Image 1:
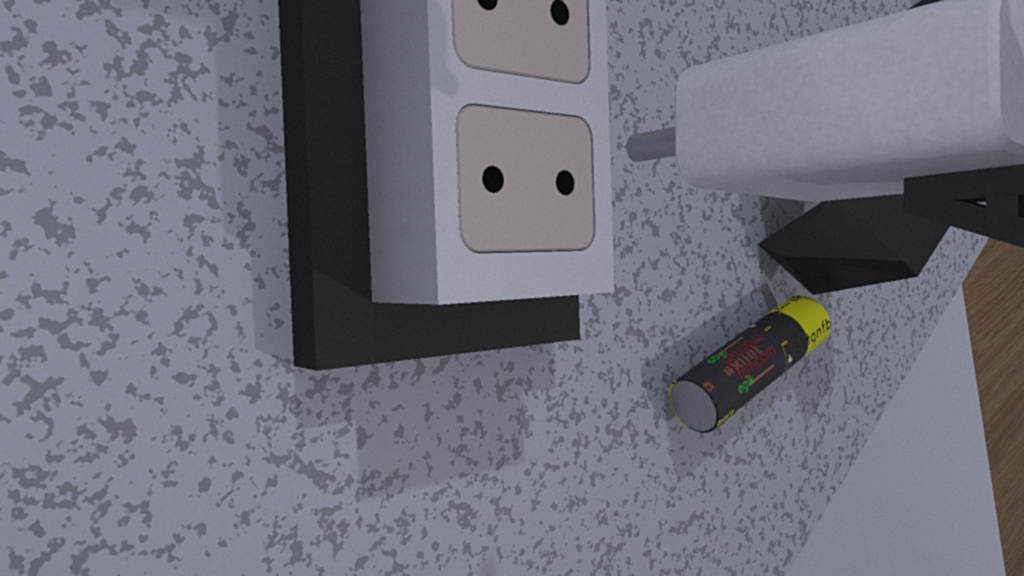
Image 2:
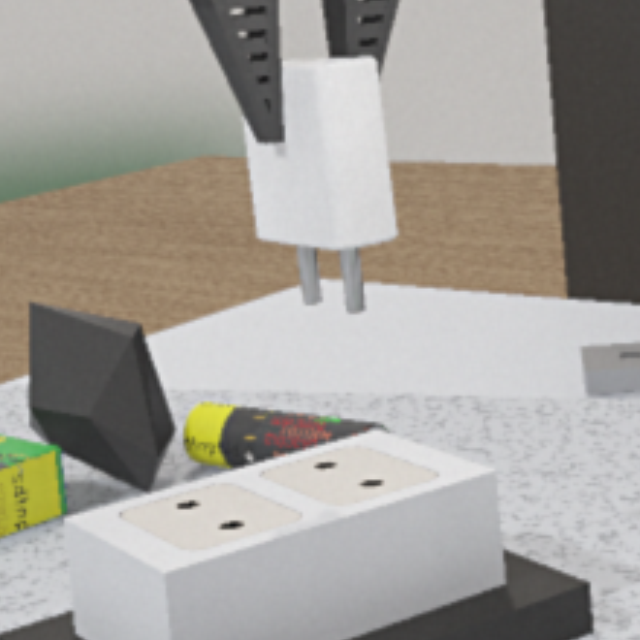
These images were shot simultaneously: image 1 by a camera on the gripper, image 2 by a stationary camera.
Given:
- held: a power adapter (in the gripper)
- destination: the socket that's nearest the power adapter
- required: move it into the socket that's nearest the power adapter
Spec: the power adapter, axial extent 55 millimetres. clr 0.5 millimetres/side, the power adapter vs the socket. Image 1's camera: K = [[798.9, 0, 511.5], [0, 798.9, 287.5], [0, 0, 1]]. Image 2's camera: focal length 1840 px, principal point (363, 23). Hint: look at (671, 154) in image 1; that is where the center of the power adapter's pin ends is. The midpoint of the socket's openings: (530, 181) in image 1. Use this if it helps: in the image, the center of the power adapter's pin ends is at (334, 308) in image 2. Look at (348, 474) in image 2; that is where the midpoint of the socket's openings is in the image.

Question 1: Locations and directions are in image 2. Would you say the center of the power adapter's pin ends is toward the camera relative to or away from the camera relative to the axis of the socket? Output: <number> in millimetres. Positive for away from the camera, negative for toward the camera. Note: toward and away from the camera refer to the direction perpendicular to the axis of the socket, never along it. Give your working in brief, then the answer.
Image 2: tip at (334, 308), socket at (348, 474)
Image 1: tip at (671, 154), socket at (530, 181)
Let g be the gap along the axis, d the offset away from image 2's camera, and s the offset to the right in image 2
s ≈ 0.3 mm
In image 2 it looks 35.8 mm out along the axis: 0.95 g + 0.3 d = 35.8
In image 1 it looks -0.7 mm across the axis (down is positive): 0.65 d + 0.76 s = -0.7
Solving: g = 38.1 mm, d = -1.4 mm
Answer: -1.4
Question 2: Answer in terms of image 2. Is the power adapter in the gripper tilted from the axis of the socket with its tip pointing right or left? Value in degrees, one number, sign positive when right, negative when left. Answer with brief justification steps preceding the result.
Tip at (334, 308)
50 mm back along its center line: (307, 84)
If it were straight, that would be at (314, 84)
The difference has a component of 7.1 px left
At about 4.55 px/mm, that's 7.1 / 4.55 = 1.6 mm
Its tail end leans asin(1.6 / 50) = 2° that way, so its tip points right
Answer: +2
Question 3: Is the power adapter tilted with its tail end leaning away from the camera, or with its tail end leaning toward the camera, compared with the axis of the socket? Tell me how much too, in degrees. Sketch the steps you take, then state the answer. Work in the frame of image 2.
If it were straight, the power adapter would be seen about 78° from end-on
It's seen about 79° from end-on
Its tail end leans 79 - 78 = 1° away from the camera, so its tip points toward the camera
Answer: 1° away
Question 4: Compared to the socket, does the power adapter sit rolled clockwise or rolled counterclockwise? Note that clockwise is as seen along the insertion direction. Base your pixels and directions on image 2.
clockwise
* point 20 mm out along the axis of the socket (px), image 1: (599, 170)
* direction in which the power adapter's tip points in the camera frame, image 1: [-0.65, 0.01, 0.76]
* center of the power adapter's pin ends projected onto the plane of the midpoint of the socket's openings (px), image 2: (349, 475)
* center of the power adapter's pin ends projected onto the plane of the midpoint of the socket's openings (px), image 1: (525, 178)
